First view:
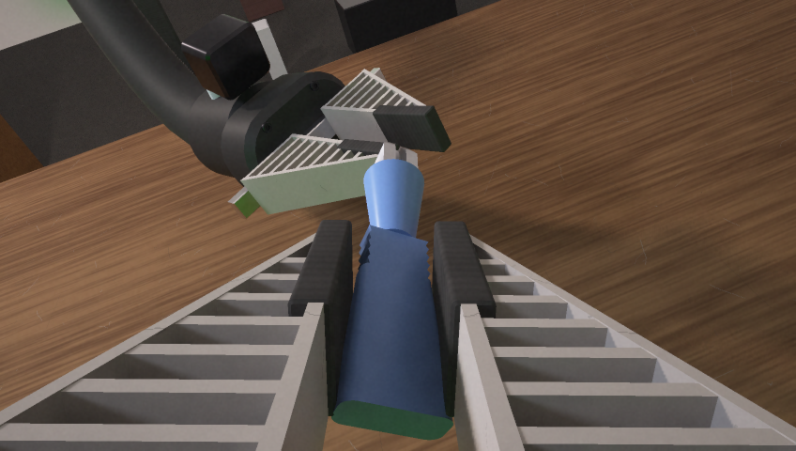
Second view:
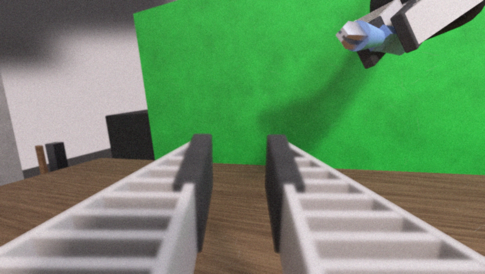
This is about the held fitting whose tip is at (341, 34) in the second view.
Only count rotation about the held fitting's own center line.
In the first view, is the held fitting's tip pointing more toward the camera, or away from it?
away

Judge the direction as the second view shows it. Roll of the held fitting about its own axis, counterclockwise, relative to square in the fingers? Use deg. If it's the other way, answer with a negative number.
21
